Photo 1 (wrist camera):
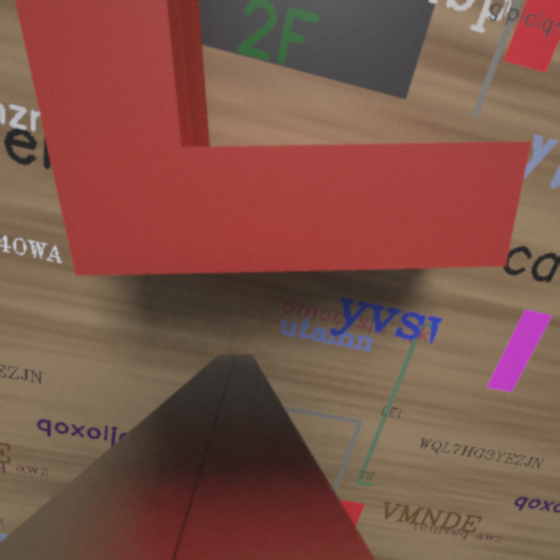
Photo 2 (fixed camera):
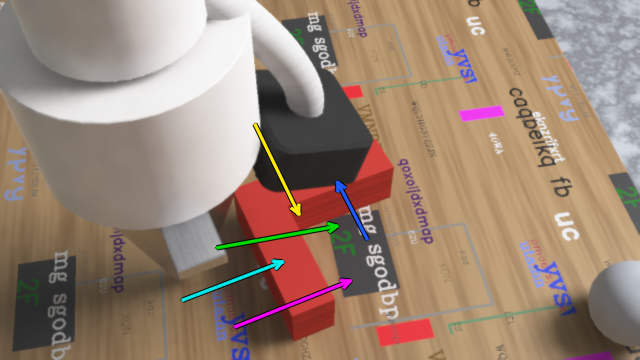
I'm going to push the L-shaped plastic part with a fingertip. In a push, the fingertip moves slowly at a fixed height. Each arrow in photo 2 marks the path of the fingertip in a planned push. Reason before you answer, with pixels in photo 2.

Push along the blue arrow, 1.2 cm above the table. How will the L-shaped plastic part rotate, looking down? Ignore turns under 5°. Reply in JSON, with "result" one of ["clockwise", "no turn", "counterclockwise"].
Center of mass: [304, 224]
Path: [367, 239] to [337, 182]
Looking along the push, its line passes 2.5 cm right of the center of mass.
Pushing on the right turns it counterclockwise.
Answer: {"result": "counterclockwise"}
